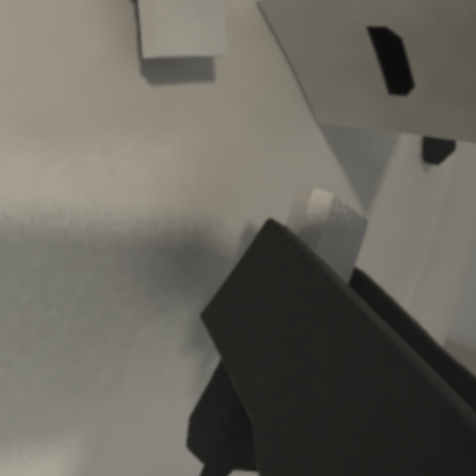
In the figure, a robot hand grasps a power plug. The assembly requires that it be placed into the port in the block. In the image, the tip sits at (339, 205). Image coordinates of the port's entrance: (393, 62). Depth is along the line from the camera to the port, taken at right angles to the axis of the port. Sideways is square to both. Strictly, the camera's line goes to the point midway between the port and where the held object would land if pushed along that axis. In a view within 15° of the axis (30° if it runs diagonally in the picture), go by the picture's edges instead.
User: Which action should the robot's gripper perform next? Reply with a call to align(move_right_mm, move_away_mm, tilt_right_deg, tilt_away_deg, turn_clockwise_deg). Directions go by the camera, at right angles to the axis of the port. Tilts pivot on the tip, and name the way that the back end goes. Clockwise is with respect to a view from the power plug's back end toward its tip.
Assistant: align(0.1, 0.0, -8, -15, 14)

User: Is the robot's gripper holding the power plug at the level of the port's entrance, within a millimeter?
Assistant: no
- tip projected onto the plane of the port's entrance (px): (393, 62)
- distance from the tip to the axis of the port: 0 mm
